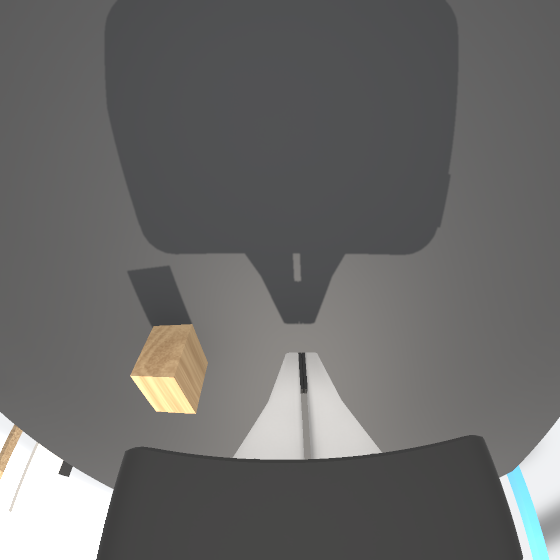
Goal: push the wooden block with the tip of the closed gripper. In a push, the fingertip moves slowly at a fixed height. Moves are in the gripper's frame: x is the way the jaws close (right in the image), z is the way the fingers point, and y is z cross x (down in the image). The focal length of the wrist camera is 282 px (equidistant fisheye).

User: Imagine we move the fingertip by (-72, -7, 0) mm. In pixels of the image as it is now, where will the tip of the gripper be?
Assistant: (158, 340)

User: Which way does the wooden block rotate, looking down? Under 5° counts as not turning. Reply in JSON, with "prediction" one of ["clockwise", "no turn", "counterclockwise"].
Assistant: {"prediction": "counterclockwise"}

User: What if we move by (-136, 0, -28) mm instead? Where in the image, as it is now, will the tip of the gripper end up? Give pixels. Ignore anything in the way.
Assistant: (50, 373)

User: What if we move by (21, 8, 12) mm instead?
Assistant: (336, 348)

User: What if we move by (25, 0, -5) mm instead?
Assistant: (353, 360)
